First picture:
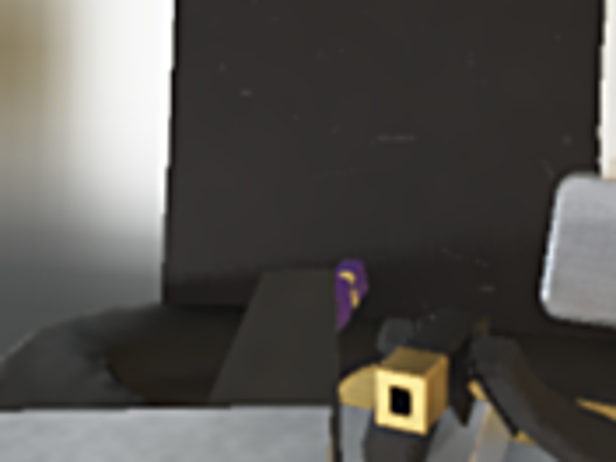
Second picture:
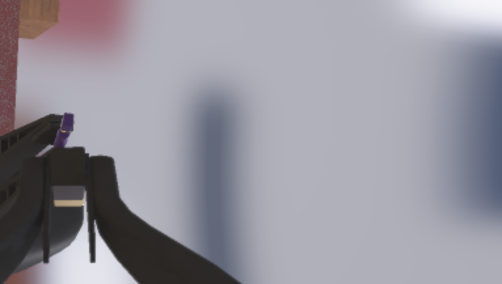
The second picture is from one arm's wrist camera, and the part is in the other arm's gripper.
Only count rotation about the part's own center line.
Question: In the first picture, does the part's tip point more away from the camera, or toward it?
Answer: Away
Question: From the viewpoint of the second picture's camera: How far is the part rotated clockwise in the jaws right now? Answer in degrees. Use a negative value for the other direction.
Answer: 8
